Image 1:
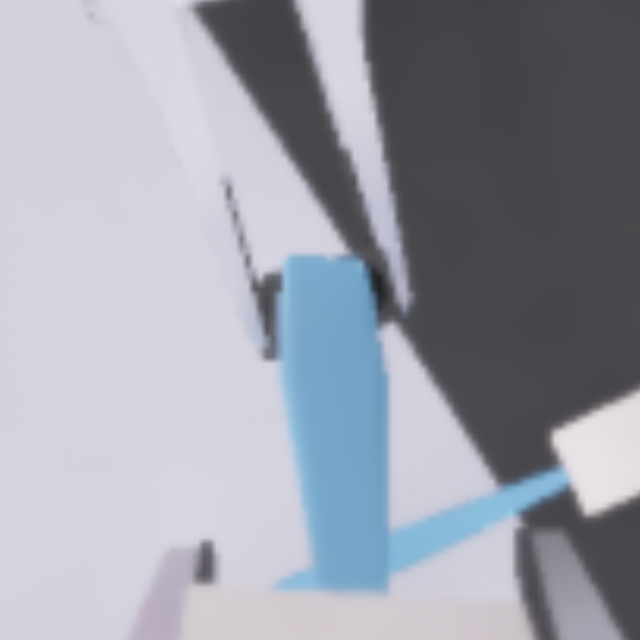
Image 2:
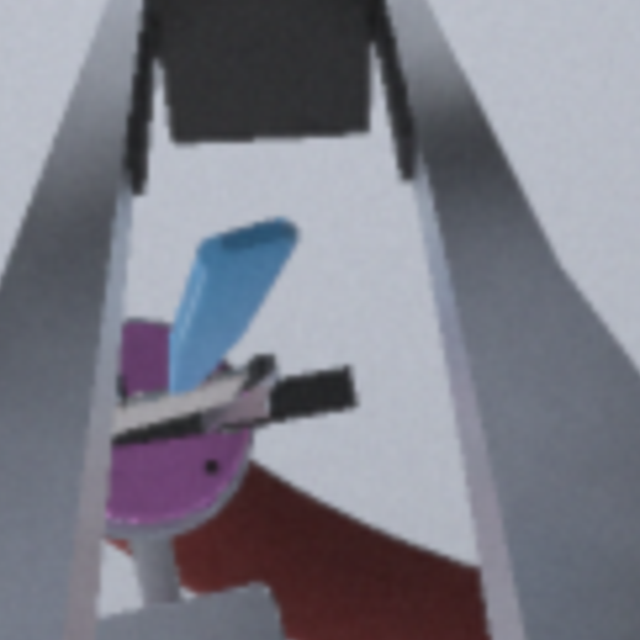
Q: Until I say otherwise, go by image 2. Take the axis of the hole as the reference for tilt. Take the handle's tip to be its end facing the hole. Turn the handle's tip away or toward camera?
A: away
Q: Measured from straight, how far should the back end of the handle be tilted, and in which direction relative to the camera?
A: 20°, toward the camera
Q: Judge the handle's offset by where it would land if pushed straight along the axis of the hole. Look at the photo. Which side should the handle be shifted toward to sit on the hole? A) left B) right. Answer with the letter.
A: B
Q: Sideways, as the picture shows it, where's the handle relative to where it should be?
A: Too far left
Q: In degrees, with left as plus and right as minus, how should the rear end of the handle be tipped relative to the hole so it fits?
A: -9°
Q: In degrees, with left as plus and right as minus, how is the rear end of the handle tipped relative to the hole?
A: +9°
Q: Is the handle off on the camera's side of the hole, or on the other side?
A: the camera's side
